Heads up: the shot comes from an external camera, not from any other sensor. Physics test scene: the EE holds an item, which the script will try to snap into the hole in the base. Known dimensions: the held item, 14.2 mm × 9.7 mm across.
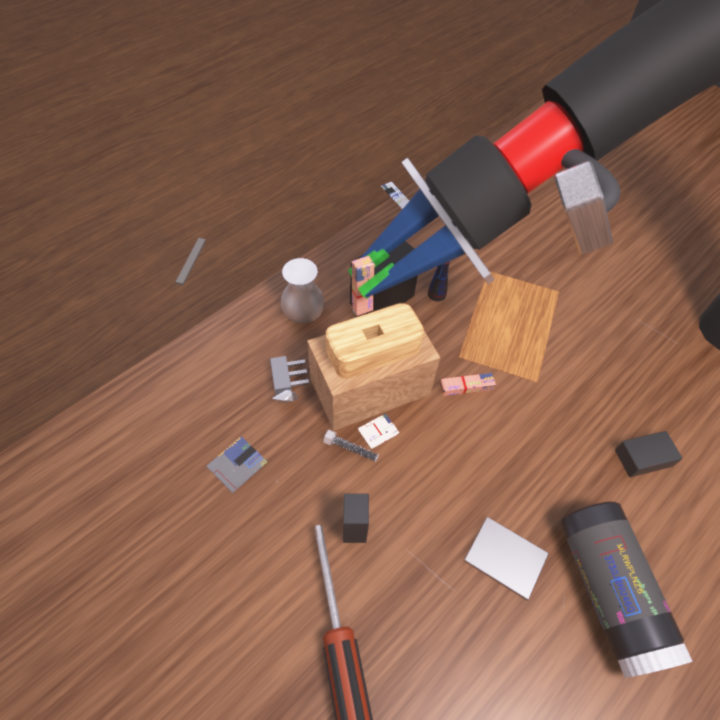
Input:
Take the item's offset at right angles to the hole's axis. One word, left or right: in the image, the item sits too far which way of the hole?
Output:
left
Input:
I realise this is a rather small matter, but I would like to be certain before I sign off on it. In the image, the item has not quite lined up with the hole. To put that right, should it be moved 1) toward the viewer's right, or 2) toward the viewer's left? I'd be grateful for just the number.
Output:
1
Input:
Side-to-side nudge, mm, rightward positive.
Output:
10.0 mm
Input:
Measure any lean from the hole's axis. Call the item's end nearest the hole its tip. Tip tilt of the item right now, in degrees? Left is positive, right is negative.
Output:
-2°
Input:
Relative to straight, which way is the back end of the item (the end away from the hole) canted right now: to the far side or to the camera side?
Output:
Far side
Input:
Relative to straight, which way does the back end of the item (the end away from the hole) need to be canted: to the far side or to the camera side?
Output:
Camera side
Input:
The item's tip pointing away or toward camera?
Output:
toward
